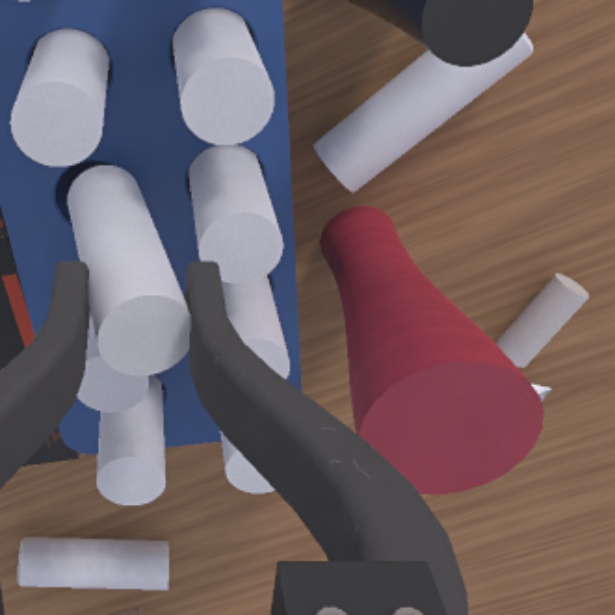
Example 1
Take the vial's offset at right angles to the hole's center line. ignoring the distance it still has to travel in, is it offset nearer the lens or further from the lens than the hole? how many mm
nearer the lens, 2.0 mm
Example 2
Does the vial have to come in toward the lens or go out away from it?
out
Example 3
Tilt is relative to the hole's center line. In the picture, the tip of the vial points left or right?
left
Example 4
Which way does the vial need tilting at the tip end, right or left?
Right
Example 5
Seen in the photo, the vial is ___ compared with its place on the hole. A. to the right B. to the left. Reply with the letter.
A
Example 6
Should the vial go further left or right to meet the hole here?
left
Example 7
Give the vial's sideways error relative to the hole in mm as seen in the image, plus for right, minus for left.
+2.4 mm
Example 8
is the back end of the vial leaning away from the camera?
no
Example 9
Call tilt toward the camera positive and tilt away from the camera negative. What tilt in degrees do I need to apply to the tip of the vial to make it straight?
+3°
